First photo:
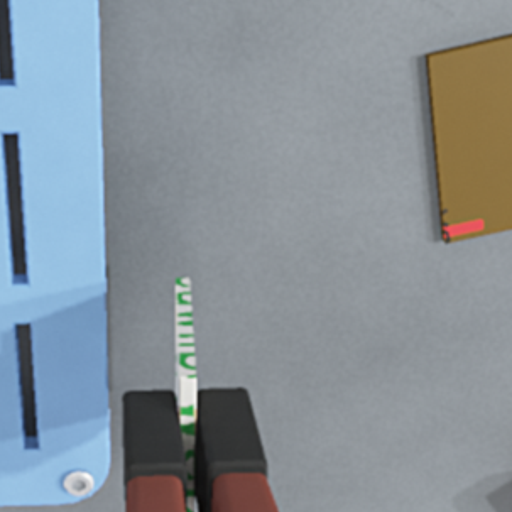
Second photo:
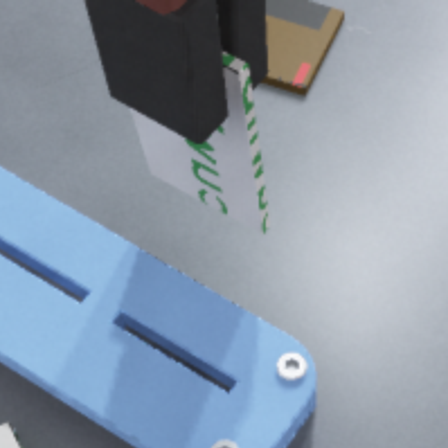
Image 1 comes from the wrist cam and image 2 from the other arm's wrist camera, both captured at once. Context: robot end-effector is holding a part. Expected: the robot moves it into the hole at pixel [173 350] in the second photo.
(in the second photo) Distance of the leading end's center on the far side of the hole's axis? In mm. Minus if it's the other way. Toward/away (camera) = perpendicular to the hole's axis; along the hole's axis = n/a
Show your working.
The second photo: leading end at (210, 200), hole at (173, 350)
The first photo: leading end at (182, 346), hole at (26, 389)
Let g be the gap along the axis, d the offset away from the second photo's camera, and s the offset to the right in the second photo
s ≈ 12.1 mm
In the second photo it looks 22.5 mm out along the axis: 0.55 g + 0.83 d - 0.07 s = 22.5
In the first photo it looks -10.1 mm out along the axis: 0.51 g - 0.73 d + 0.46 s = -10.1
Solving: g = 4.9 mm, d = 24.9 mm
=> 24.9

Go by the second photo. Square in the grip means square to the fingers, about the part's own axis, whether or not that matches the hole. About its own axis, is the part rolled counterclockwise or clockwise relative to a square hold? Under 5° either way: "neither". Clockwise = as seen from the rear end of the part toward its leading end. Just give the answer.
neither

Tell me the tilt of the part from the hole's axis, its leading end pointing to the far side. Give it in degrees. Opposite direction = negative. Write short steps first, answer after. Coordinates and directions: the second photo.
If it were straight, the part would be seen about 42° from end-on
It's seen about 41° from end-on
Its rear end leans 42 - 41 = 1° to the near side, so its leading end points to the far side
=> 1

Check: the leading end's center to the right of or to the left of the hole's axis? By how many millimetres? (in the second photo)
12.1 mm right
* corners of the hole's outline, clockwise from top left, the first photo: (14, 324), (30, 324), (38, 450), (23, 450)
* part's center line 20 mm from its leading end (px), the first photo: (185, 410)
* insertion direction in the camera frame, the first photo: [-0.03, -0.50, 0.87]
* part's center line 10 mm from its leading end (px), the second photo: (199, 156)
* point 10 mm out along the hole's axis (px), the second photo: (162, 315)
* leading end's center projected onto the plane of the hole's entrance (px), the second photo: (213, 219)
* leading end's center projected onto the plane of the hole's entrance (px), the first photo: (180, 332)

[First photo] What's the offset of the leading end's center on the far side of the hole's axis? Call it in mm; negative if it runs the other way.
-11.1

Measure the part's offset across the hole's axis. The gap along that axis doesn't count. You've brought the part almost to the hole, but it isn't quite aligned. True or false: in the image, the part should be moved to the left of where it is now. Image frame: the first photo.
True

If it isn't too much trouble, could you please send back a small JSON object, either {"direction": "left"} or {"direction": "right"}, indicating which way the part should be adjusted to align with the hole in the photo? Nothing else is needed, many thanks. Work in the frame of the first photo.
{"direction": "left"}

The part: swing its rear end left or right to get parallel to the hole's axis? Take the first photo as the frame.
right

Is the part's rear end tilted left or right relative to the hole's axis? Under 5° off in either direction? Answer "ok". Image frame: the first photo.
ok
